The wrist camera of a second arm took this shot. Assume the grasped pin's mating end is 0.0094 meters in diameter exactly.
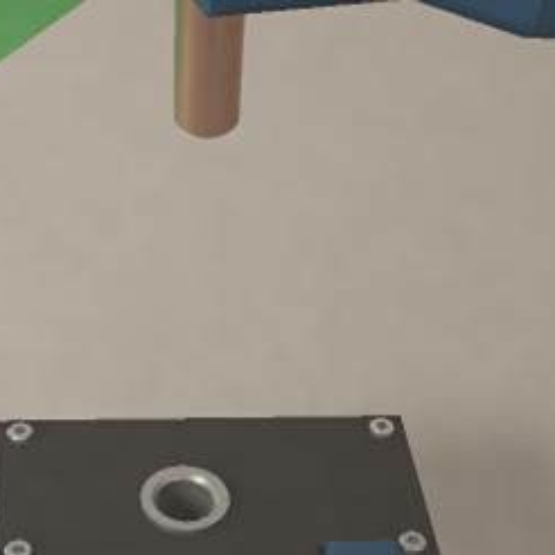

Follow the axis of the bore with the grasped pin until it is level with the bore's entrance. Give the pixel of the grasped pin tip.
[180, 498]

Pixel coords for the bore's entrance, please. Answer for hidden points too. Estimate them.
[185, 497]

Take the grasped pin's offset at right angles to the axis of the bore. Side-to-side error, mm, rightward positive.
-1.0 mm

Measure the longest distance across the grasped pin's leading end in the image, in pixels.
53 px

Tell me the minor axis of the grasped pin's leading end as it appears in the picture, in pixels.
31 px

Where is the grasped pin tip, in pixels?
[206, 123]

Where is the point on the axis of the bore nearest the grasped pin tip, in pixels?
[213, 121]
